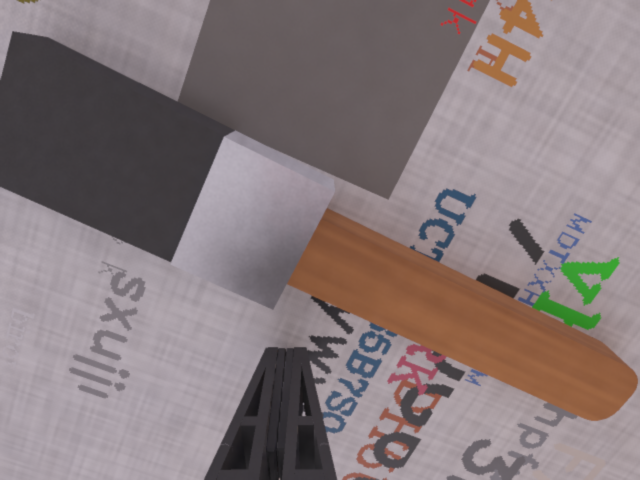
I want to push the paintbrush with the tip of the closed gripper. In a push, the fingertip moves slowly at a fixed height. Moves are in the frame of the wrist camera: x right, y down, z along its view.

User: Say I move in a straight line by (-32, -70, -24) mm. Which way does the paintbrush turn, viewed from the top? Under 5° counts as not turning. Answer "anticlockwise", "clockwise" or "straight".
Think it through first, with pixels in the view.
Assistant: The push goes from (287, 363) to (127, 68).
In the view, it goes mostly up.
The center of mass is at (308, 245).
The push's line passes left of the center of mass.
Pushing up, left of the center of mass, turns it clockwise.
Answer: clockwise

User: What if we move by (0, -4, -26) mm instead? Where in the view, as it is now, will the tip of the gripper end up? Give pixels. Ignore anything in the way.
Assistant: (278, 380)
